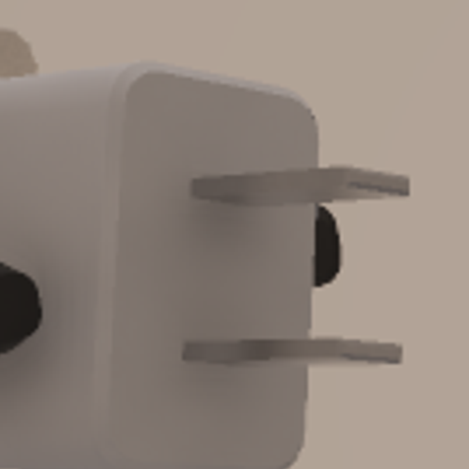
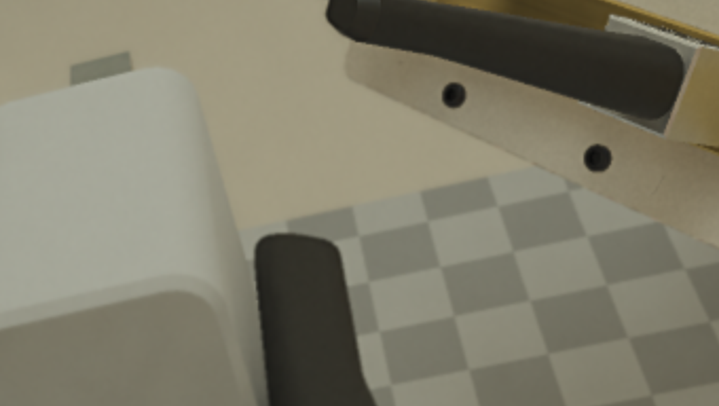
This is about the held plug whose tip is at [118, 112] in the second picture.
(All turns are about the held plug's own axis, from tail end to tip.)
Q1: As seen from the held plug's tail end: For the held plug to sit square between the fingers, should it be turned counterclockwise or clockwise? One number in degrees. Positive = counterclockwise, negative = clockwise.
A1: -15
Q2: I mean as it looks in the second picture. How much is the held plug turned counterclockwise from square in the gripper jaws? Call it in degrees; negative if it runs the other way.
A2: 15
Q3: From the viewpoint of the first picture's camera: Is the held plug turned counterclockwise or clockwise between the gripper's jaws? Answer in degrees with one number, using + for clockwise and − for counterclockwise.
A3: 15
